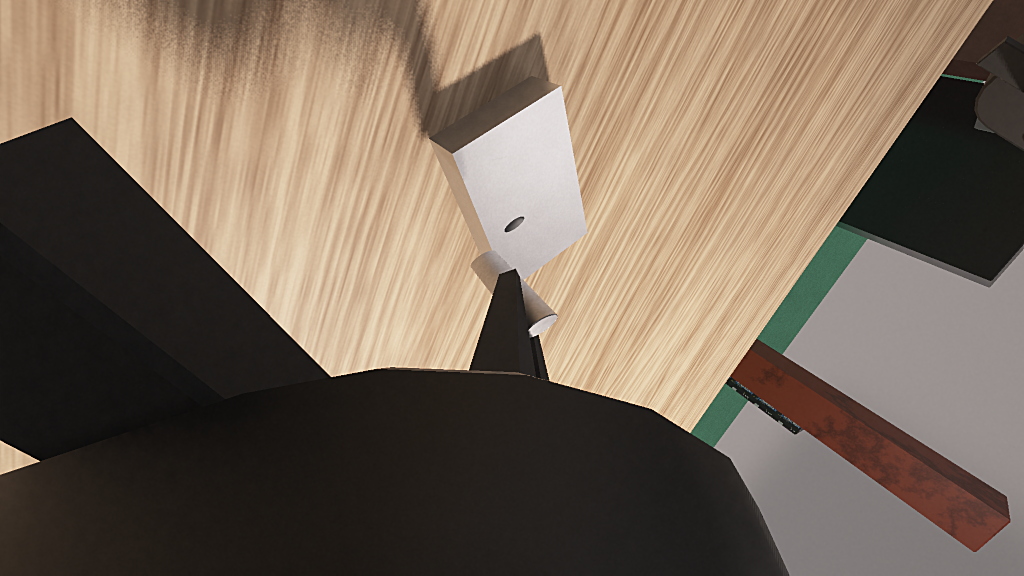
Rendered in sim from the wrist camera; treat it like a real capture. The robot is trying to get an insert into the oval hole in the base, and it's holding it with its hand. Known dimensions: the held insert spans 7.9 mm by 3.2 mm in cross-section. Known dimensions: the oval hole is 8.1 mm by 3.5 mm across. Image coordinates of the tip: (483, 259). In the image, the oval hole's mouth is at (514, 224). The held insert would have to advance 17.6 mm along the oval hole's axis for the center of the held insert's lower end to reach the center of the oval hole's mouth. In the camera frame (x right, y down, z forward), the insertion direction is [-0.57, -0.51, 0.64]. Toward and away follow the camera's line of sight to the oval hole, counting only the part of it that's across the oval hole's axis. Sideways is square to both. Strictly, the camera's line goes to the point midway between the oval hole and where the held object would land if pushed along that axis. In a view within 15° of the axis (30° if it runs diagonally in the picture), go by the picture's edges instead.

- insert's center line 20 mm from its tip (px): (511, 292)
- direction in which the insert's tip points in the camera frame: [-0.38, -0.43, 0.82]
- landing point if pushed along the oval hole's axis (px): (451, 230)
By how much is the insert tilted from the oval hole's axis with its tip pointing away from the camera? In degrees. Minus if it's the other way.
16
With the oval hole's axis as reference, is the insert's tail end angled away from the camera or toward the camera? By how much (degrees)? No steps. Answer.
toward, 16°
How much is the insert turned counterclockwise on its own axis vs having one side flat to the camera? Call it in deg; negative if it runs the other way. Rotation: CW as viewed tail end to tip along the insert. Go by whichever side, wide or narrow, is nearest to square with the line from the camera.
-10
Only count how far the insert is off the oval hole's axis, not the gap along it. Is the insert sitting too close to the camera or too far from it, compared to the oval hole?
Too close
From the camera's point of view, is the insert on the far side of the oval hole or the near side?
The near side
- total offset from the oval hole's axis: 23 mm
